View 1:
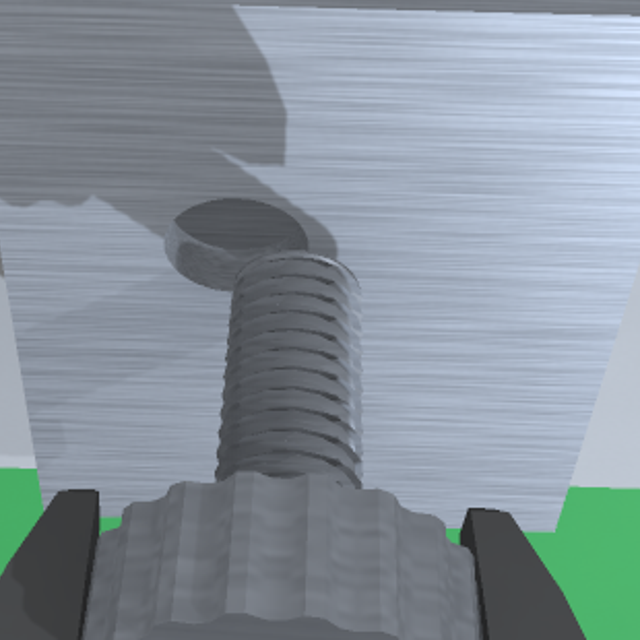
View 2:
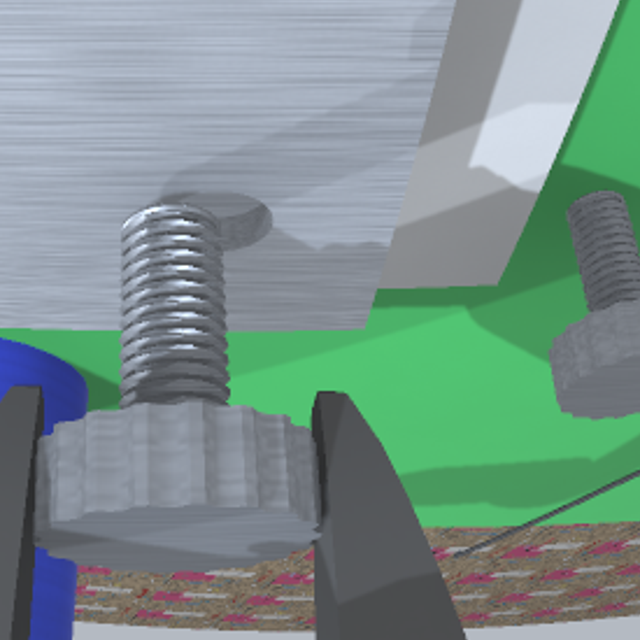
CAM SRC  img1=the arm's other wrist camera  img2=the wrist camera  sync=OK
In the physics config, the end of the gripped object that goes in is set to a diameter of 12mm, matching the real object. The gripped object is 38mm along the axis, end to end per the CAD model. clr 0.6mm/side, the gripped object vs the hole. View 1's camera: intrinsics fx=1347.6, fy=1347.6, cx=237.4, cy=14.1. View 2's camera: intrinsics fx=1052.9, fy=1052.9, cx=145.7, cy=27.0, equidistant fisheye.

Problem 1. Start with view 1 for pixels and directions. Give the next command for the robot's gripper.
Tilt the gripped object's tail end 2.0° right, pivoting on its tip. Shift the gripped object 5.6 mm left and 2.7 mm towards the camera. Then guide it straight in.
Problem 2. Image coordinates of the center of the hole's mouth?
x=236, y=246
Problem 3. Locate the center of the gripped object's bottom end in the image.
x=296, y=288
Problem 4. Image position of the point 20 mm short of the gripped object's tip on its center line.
x=288, y=487
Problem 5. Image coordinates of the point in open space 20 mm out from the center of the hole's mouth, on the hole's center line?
x=227, y=443
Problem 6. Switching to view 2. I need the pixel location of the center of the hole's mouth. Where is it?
x=218, y=222
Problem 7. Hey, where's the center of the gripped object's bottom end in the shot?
x=171, y=227
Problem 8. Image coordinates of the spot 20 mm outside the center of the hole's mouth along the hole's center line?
x=220, y=374
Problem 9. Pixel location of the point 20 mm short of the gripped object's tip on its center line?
x=174, y=385
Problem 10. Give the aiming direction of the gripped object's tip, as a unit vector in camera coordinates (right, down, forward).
[-0.01, -0.74, 0.67]
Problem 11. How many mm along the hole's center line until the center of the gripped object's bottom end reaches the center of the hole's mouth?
2.4 mm
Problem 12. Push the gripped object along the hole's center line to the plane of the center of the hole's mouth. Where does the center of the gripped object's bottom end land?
x=171, y=210
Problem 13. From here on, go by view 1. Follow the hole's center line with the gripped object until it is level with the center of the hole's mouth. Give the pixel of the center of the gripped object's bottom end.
x=296, y=267
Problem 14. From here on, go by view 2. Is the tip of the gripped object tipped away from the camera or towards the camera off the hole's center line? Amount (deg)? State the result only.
1.4° towards
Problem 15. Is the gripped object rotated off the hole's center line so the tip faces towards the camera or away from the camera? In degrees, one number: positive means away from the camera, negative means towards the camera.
-1.4
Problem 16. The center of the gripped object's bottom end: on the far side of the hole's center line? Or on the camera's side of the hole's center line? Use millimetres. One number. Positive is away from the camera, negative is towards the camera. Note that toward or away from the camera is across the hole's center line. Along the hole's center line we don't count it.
-2.7
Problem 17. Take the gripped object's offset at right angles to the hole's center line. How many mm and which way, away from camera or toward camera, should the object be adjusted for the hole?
2.7 mm away from the camera.
